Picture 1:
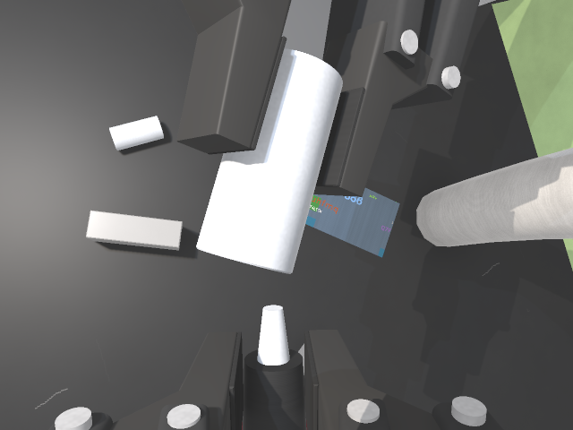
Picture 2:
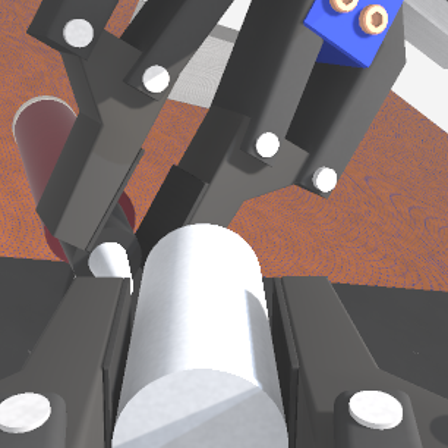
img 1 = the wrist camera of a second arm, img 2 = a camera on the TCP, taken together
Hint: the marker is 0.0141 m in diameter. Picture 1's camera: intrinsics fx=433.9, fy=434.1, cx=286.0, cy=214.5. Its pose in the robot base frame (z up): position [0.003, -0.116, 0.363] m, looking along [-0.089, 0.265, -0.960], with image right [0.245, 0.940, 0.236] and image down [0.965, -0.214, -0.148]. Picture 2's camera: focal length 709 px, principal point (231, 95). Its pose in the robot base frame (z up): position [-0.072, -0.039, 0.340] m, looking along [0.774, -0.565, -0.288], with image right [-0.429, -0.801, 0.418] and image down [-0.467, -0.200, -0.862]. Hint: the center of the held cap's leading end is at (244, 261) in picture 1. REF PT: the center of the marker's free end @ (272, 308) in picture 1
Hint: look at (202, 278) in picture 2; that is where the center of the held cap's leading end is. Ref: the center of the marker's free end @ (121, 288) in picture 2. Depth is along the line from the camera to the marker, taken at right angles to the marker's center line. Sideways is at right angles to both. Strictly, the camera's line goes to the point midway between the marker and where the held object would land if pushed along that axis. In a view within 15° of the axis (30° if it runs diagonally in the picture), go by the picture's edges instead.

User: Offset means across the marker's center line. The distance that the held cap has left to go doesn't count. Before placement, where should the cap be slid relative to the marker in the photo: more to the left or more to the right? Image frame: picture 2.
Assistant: It should be slid more to the left.
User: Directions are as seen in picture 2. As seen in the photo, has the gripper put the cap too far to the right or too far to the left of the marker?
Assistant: It has put it too far to the right.
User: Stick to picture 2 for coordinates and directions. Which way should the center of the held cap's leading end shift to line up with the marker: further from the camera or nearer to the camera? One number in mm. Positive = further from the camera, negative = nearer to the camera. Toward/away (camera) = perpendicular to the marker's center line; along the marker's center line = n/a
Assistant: 0.9
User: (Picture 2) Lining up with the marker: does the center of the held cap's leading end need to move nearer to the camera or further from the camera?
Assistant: further
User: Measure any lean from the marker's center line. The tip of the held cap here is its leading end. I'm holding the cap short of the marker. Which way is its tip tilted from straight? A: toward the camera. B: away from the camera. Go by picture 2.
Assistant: B
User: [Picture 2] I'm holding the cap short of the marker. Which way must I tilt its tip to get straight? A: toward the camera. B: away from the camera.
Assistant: A
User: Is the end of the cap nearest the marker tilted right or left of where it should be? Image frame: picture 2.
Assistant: right
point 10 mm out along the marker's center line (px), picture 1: (272, 261)
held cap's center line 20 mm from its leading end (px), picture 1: (272, 159)
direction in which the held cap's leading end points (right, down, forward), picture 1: [-0.26, 0.96, -0.10]
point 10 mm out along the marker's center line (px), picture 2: (135, 318)
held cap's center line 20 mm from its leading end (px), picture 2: (201, 351)
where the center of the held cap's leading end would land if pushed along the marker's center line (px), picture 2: (179, 246)
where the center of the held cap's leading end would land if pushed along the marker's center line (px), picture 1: (245, 325)
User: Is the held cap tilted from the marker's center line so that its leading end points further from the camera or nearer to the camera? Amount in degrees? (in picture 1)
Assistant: 9.5 degrees nearer
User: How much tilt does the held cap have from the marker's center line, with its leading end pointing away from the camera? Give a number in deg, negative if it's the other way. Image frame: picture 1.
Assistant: -9.5
